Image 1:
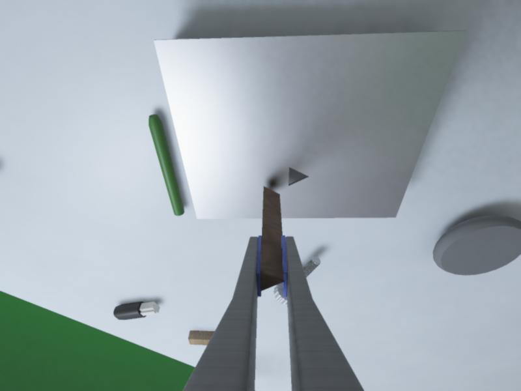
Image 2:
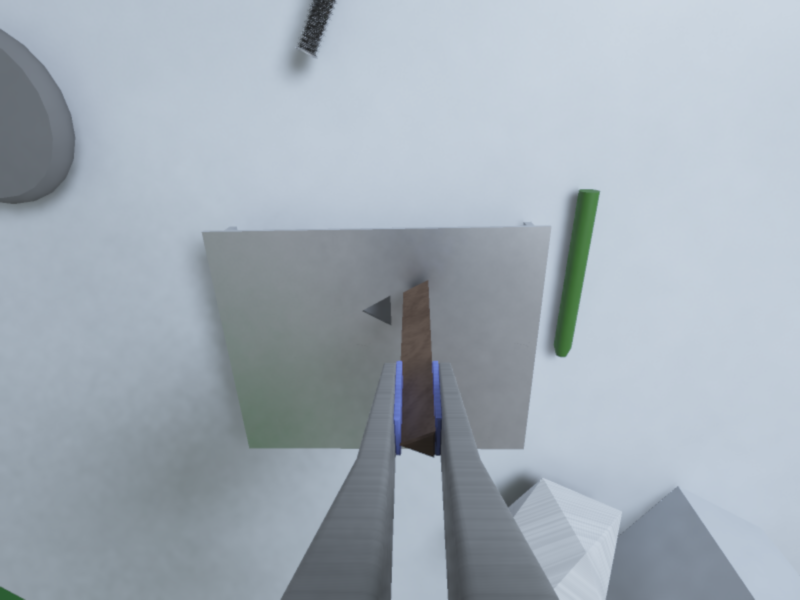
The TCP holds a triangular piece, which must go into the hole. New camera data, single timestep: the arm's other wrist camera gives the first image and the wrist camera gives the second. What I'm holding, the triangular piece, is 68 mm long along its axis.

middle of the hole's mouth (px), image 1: (295, 176)
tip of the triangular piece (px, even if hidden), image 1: (269, 193)
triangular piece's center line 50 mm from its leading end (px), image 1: (269, 250)
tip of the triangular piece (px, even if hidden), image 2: (419, 291)
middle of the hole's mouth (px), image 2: (381, 310)
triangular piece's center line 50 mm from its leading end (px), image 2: (421, 391)
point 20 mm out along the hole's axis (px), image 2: (377, 336)
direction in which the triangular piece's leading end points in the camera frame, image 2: [0.03, -0.58, 0.81]
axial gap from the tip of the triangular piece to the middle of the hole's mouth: 3.2 mm
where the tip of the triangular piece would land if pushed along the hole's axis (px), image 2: (419, 287)
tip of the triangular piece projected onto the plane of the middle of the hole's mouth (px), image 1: (269, 190)
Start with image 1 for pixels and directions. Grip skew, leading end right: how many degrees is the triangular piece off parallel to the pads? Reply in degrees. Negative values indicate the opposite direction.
0
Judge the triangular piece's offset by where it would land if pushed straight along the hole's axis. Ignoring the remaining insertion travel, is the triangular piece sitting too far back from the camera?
Yes.
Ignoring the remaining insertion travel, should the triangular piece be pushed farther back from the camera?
No.
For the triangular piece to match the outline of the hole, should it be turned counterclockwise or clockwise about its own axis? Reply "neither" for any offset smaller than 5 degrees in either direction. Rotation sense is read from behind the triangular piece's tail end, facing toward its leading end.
neither
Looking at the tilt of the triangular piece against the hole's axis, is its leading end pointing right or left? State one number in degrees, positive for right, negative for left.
-1
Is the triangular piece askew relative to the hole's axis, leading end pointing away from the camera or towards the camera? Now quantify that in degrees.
away, 11 degrees
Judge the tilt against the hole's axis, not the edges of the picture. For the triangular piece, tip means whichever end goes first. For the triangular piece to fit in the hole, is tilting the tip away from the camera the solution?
No
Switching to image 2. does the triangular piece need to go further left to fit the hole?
yes
